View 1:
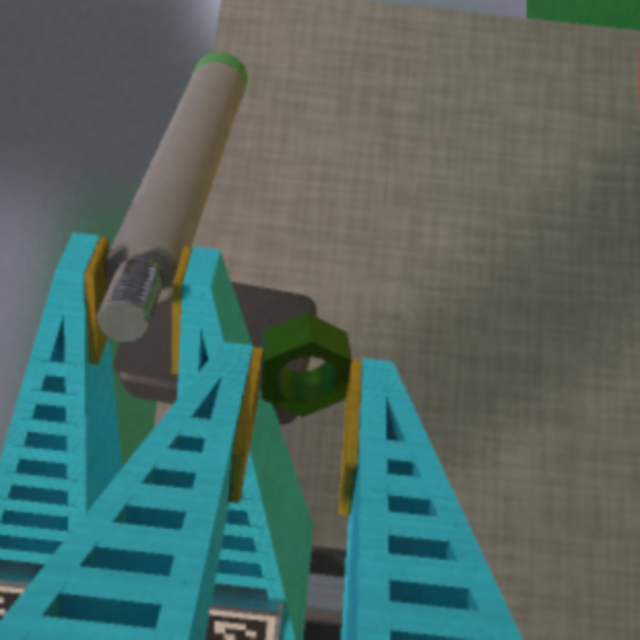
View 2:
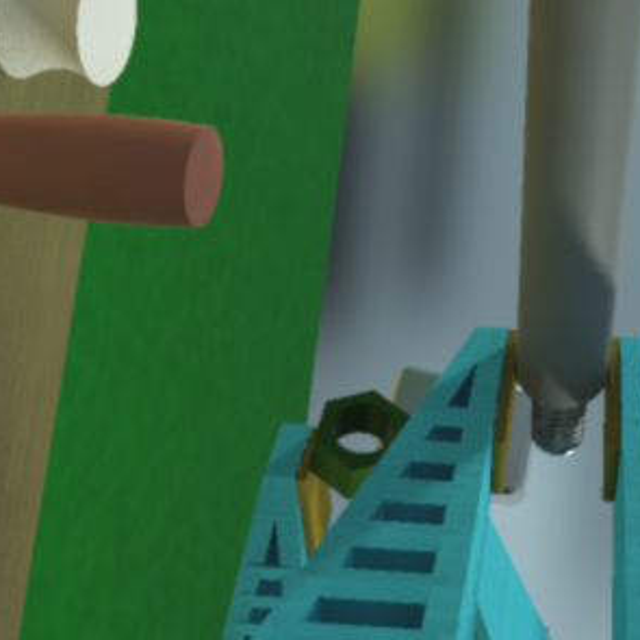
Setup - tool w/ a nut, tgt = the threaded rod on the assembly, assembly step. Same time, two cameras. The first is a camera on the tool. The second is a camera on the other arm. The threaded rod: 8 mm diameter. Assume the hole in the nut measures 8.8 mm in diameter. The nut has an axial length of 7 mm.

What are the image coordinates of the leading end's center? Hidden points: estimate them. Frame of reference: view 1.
(303, 349)
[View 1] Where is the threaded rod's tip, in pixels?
(122, 322)
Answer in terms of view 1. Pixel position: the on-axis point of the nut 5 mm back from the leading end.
(305, 371)
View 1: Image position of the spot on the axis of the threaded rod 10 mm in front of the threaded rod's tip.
(104, 365)
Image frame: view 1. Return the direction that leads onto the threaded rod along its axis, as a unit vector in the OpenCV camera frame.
[0.04, -0.44, 0.90]
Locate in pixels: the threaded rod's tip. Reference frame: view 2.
(557, 434)
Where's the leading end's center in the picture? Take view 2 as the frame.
(363, 427)
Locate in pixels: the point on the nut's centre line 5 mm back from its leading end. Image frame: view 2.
(360, 449)
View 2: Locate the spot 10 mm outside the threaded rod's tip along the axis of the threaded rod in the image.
(553, 477)
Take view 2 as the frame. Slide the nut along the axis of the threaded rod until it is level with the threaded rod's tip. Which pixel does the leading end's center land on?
(363, 421)
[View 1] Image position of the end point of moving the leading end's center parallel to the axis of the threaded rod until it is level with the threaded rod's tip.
(303, 343)
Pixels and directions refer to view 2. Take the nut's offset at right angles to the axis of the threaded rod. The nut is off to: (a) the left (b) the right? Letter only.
a
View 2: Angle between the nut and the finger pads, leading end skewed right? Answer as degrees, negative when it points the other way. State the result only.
9
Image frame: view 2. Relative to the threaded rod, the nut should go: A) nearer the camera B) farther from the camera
A
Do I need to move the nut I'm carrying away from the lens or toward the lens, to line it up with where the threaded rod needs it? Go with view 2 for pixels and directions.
I need to move it toward the lens.
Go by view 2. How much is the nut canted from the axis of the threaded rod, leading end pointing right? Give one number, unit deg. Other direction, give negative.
9
